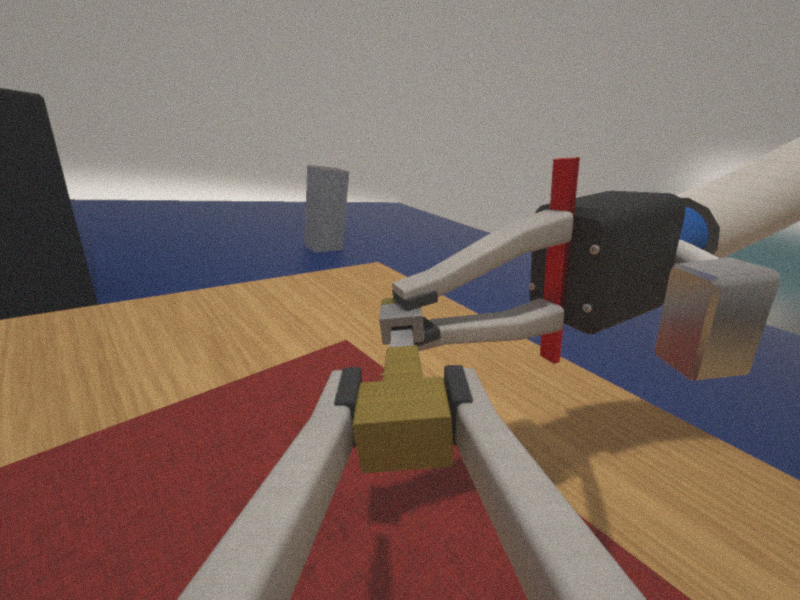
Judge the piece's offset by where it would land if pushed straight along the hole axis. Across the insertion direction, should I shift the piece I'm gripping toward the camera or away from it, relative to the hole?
I should shift it away from the camera.

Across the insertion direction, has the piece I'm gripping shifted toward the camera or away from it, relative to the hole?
It has shifted toward the camera.

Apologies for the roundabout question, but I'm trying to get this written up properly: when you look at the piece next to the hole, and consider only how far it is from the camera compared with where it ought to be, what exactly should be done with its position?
Move it farther from the camera
